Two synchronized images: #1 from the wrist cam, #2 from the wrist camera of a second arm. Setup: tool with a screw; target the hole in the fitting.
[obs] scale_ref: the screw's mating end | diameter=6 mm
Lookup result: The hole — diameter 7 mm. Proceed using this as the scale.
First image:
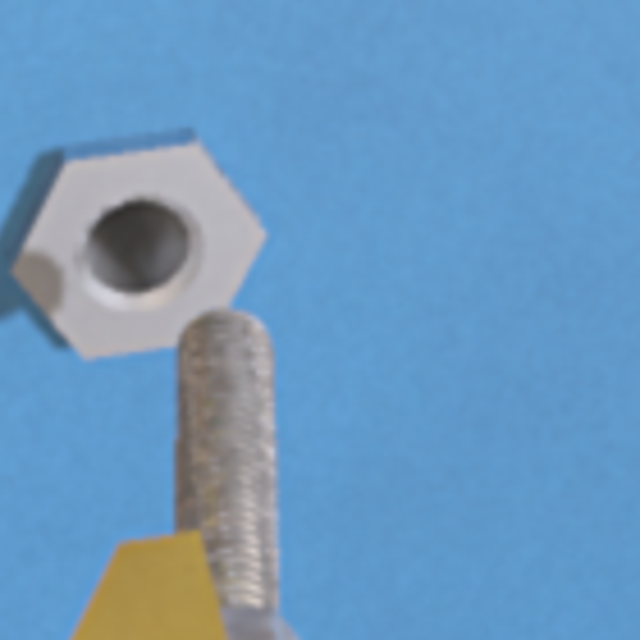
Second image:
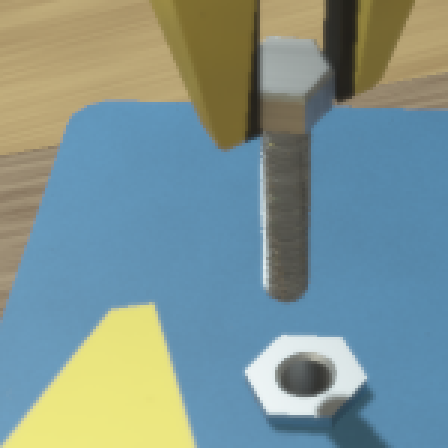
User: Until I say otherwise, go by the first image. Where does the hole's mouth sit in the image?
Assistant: [139, 253]

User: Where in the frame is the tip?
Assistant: [225, 346]

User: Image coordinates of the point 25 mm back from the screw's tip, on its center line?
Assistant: [225, 570]

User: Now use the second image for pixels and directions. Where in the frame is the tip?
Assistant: [285, 285]

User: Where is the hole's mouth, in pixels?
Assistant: [305, 374]

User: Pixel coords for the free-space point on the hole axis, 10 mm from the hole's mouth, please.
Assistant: [302, 323]

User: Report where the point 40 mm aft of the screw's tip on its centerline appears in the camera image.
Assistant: [285, 74]

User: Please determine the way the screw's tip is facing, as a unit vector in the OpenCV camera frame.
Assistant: [0.04, 0.52, 0.85]

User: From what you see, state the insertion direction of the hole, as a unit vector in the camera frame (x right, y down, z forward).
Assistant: [0.09, 0.67, 0.74]

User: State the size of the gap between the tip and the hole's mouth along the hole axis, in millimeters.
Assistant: 14.8 mm

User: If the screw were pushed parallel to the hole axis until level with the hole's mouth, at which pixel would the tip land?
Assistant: [291, 363]

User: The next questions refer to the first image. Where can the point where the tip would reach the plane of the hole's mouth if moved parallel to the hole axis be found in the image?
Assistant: [181, 235]

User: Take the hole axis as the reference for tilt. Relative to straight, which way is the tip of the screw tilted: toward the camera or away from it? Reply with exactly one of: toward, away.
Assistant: away

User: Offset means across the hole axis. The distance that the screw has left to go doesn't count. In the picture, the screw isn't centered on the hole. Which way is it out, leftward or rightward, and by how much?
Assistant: Rightward, 3.0 mm

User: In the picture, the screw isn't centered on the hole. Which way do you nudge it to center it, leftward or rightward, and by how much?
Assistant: Leftward, 3.0 mm

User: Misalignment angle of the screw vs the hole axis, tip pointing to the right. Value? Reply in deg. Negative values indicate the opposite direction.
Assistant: 10
